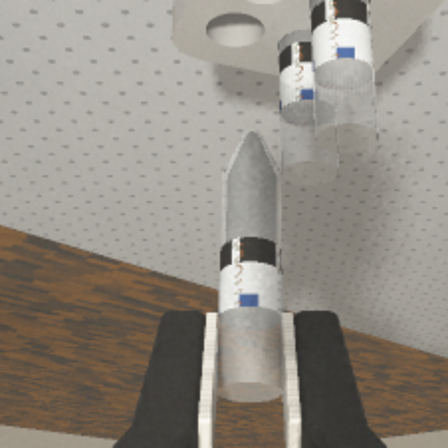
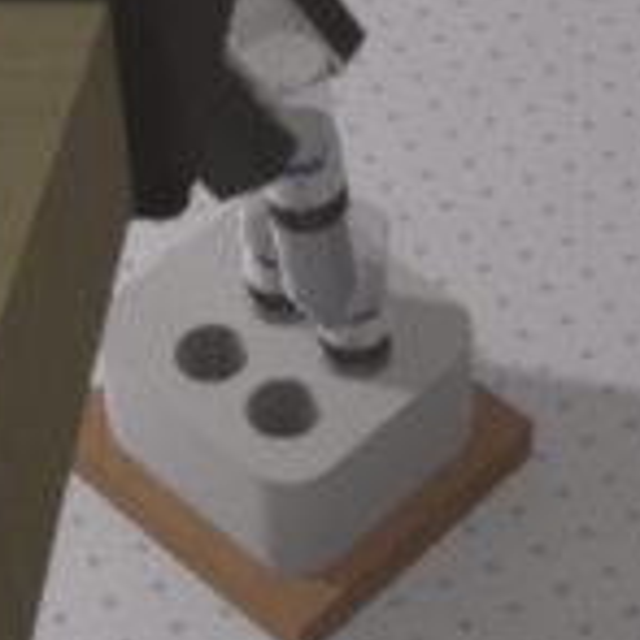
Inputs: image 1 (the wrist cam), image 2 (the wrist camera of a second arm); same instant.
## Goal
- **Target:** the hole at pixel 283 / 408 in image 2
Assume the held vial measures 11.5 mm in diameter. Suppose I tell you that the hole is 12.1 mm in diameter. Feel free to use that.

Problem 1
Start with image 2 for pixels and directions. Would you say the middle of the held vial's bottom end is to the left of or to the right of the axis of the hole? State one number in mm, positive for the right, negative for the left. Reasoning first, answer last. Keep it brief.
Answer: Tip at [334, 328], hole at [283, 408]
Gap along the axis ≈ 19.5 mm
Pushed straight in, it lands at [338, 406]
Its miss has a component of 54.8 px to the right
Scale that way ≈ 6.46 px/mm
Offset = 54.8 / 6.46 = 8.5 mm
So: +8.5
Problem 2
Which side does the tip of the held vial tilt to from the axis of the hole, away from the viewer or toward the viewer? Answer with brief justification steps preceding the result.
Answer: If it were straight, the held vial would be seen about 39° from end-on
It's seen about 41° from end-on
Its back end leans 41 - 39 = 2° away from the viewer, so its tip points toward the viewer
So: toward
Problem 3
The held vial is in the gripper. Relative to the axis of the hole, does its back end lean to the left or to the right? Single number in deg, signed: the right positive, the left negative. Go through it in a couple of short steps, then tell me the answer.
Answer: Tip at [334, 328]
50 mm back along its center line: [285, 84]
If it were straight, that would be at [324, 90]
The difference has a component of 39.0 px to the left
At about 7.59 px/mm, that's 39.0 / 7.59 = 5.1 mm
Its back end leans asin(5.1 / 50) = 6° that way, so its tip points to the right
So: -6
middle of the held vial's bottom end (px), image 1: [252, 131]
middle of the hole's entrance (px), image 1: [235, 30]
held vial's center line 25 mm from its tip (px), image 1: [251, 241]
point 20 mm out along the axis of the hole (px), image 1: [234, 115]
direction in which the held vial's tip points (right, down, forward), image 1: [0.01, -0.86, 0.51]
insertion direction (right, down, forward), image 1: [0.00, -0.91, 0.42]
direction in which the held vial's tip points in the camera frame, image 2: [0.06, 0.78, 0.62]
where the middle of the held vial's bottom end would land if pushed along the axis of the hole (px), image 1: [252, 50]
